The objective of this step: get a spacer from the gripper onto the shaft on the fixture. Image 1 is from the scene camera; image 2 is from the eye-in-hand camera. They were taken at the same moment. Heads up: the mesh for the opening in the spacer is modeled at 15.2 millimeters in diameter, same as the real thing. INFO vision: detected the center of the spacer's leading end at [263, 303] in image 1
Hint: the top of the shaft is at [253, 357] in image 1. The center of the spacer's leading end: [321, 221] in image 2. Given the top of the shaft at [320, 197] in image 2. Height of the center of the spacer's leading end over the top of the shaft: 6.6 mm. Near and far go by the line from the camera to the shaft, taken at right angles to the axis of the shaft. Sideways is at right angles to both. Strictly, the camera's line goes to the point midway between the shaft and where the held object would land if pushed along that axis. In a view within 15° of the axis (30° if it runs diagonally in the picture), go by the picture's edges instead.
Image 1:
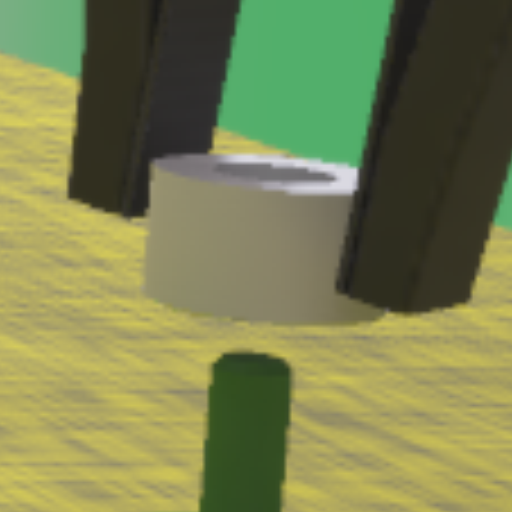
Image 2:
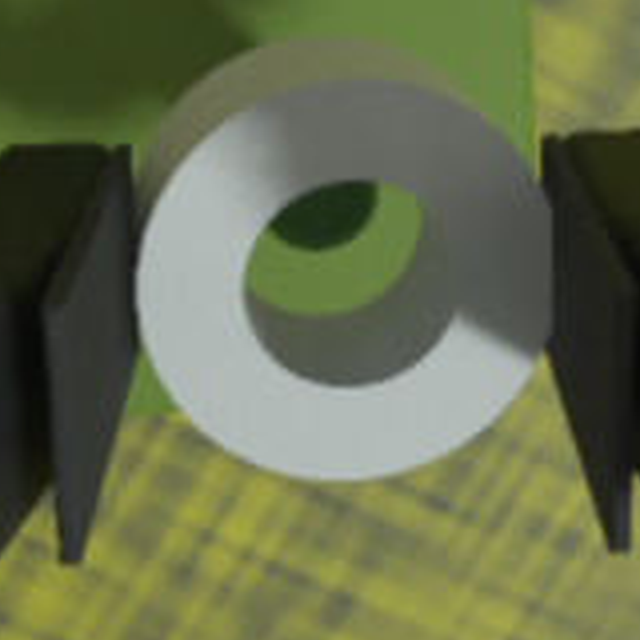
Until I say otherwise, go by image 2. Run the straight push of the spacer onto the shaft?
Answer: Yes. It's lined up and straight, so guide it straight on.
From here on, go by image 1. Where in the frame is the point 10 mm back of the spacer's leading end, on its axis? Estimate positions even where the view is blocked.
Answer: [270, 221]
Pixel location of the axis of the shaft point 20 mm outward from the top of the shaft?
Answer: [266, 192]
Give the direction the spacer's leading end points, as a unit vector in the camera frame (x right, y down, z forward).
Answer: [-0.08, 0.99, 0.08]
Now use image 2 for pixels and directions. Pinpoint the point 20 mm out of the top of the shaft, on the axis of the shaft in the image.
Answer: [359, 273]
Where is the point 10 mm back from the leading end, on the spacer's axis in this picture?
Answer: [340, 260]
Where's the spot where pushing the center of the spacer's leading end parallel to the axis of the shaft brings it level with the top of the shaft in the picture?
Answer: [310, 198]
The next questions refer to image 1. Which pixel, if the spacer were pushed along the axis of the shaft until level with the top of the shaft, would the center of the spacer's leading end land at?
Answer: [259, 358]
